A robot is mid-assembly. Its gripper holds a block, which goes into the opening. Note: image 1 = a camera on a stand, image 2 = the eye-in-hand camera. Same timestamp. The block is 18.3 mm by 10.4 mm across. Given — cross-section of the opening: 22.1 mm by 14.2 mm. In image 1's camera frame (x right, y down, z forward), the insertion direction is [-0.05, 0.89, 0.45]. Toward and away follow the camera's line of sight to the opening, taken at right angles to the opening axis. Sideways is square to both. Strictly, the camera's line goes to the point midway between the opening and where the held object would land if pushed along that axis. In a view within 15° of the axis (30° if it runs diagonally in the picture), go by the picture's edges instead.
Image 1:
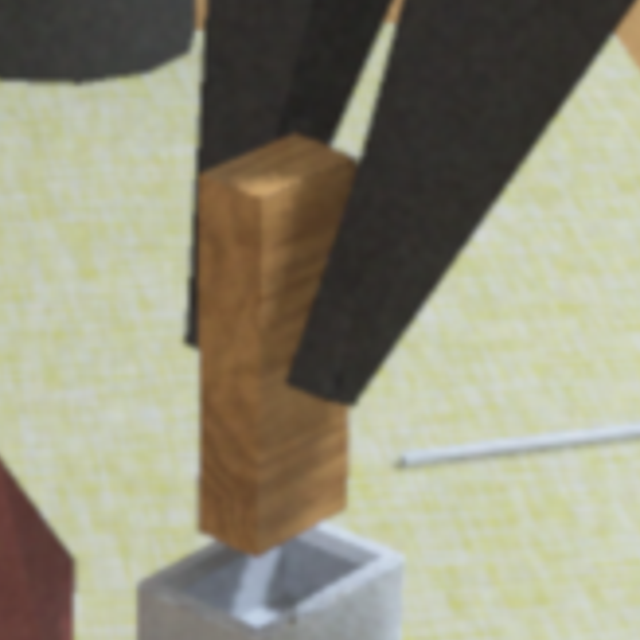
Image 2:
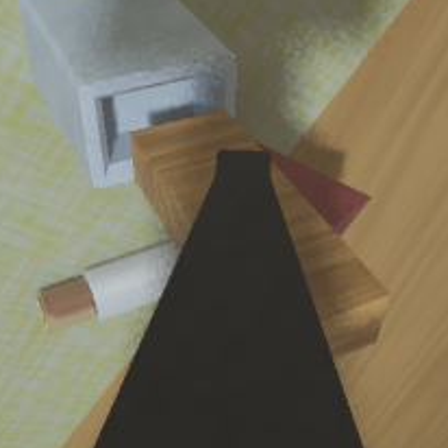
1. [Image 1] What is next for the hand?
It's lined up and straight, so guide it straight in.
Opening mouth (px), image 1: (271, 569)
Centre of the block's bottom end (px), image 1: (273, 520)
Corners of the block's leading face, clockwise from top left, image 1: (197, 532), (288, 484), (347, 508), (257, 558)
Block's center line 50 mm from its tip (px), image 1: (278, 173)
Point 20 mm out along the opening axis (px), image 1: (273, 436)
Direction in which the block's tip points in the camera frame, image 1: [-0.05, 0.89, 0.45]
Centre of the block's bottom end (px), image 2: (179, 144)
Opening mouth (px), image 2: (164, 123)
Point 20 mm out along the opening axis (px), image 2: (208, 183)
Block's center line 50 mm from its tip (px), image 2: (324, 335)
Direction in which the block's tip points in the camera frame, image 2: [-0.45, -0.64, 0.62]
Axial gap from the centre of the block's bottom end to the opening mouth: 7.4 mm
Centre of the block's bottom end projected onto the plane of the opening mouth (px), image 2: (163, 123)
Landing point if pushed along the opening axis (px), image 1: (272, 569)
